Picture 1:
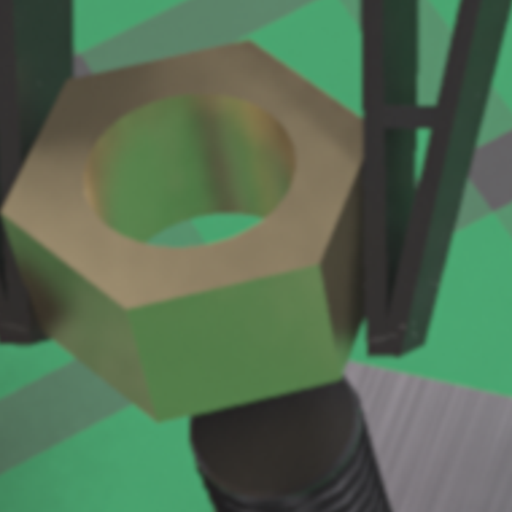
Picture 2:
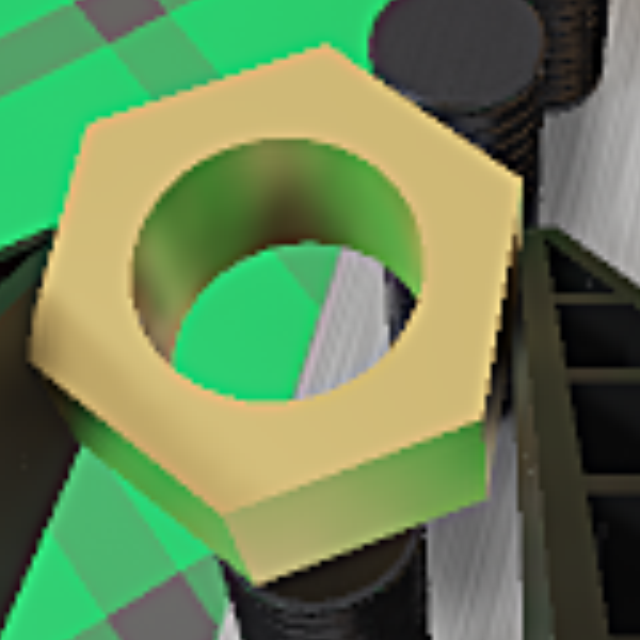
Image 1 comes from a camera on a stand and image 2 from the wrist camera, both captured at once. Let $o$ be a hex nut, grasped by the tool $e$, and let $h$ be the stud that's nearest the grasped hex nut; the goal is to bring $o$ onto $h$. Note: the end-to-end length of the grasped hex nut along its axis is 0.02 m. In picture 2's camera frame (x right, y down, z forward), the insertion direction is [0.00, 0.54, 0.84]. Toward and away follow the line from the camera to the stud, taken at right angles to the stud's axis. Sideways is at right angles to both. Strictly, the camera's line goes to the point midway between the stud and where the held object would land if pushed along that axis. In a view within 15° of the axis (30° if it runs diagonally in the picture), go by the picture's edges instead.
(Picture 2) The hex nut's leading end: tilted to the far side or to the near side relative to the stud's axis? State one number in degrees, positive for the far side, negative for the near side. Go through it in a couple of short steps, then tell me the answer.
Leading end at (303, 360)
20 mm back along its center line: (277, 267)
If it were straight, that would be at (284, 238)
The difference has a component of 26.5 px to the near side
At about 9.65 px/mm, that's 26.5 / 9.65 = 2.7 mm
Its top leans asin(2.7 / 20) = 8° that way, so its leading end points to the far side
=> 8

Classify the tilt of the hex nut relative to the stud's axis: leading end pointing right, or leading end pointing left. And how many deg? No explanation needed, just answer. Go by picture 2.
3° right
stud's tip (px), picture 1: (273, 420)
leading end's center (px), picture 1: (217, 287)
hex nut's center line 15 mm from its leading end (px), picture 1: (197, 201)
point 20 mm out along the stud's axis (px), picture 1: (243, 337)
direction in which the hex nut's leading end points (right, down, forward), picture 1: [0.02, 0.56, 0.83]
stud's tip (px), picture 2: (317, 509)
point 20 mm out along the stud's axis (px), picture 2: (302, 419)
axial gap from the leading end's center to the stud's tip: 31.1 mm
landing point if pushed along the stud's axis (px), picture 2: (326, 508)
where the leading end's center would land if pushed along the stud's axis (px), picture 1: (265, 420)

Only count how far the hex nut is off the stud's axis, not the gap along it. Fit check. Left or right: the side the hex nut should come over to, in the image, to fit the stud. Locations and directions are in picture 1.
Right

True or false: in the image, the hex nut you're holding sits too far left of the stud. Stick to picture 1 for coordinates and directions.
True
